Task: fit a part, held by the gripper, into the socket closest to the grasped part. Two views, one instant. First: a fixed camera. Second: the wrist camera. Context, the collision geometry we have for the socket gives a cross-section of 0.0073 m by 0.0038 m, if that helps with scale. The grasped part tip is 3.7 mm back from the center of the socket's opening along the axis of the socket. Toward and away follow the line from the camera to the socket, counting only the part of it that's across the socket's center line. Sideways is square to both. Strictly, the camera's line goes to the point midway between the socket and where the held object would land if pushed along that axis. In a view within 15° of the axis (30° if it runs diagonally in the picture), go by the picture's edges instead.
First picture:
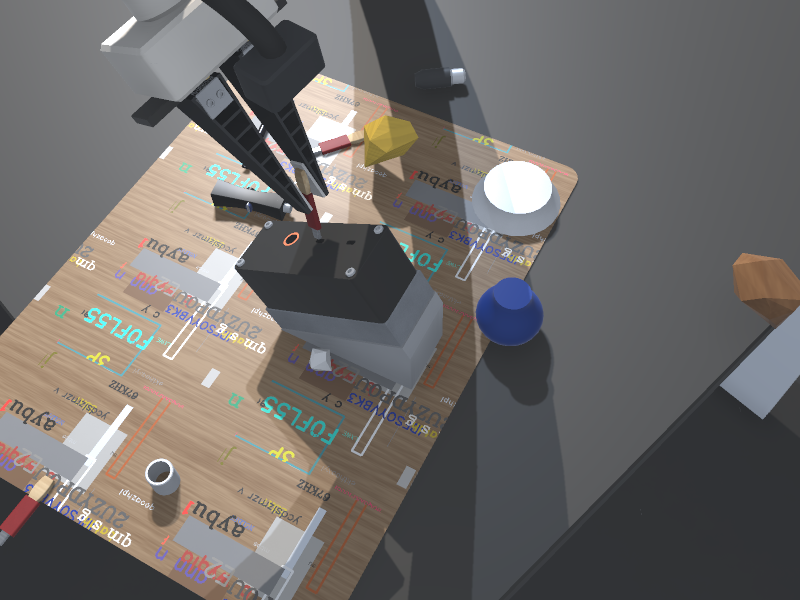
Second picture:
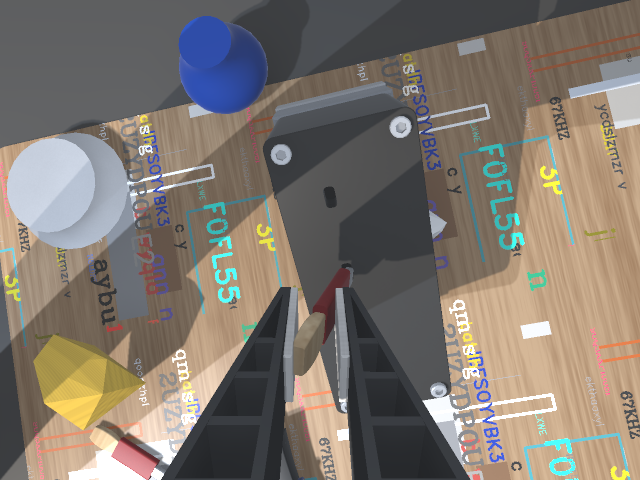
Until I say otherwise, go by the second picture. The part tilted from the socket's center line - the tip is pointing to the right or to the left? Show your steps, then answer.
Tip at (348, 275)
50 mm back along its center line: (299, 357)
If it were straight, that would be at (363, 379)
The difference has a component of 60.2 px to the left
At about 4.23 px/mm, that's 60.2 / 4.23 = 14.2 mm
Its rear end leans asin(14.2 / 50) = 16° that way, so its tip points to the right
Answer: right
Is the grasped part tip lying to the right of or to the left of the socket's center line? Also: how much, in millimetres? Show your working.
Tip at (348, 275), socket at (347, 272)
Gap along the axis ≈ 3.7 mm
Pushed straight in, it lands at (348, 270)
Its miss has a component of 1.1 px to the right
Scale that way ≈ 2.84 px/mm
Offset = 1.1 / 2.84 = 0.4 mm
Answer: right, 0.4 mm
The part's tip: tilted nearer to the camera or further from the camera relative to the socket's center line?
further
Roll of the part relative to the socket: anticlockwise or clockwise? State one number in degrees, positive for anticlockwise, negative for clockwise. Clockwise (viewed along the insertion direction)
-16
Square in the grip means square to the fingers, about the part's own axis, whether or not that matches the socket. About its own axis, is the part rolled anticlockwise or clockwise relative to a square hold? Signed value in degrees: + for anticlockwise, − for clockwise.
-3
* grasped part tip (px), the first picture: (317, 237)
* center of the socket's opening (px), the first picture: (320, 240)
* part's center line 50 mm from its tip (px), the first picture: (299, 171)
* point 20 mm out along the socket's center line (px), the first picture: (305, 220)
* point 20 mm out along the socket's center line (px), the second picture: (351, 303)
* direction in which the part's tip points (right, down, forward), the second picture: [0.30, -0.31, 0.90]
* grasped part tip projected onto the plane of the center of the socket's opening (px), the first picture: (320, 241)
